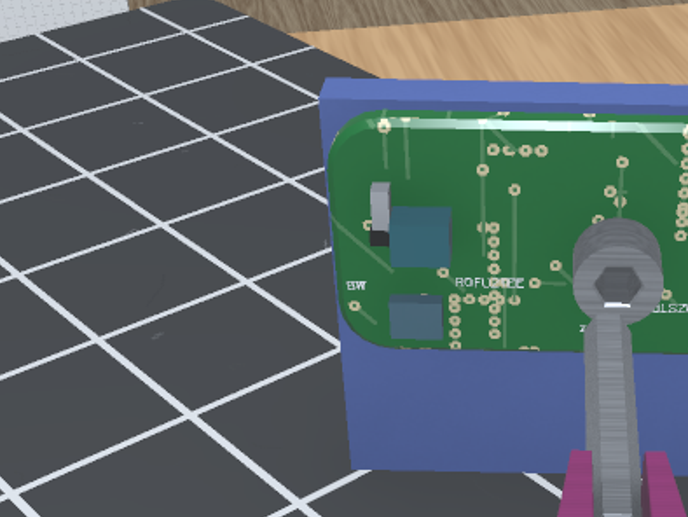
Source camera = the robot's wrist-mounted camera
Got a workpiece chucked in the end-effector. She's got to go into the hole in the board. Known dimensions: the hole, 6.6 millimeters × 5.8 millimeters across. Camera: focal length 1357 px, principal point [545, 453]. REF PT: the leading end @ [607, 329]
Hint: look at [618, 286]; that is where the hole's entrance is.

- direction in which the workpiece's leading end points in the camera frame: [0.01, -0.60, 0.80]
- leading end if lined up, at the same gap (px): [620, 326]
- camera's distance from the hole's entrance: 19.1 cm
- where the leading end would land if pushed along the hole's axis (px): [605, 289]

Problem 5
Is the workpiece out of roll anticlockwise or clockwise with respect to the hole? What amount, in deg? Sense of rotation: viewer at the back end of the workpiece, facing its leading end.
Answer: 0 degrees
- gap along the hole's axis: 10.6 mm
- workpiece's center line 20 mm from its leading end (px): [611, 416]
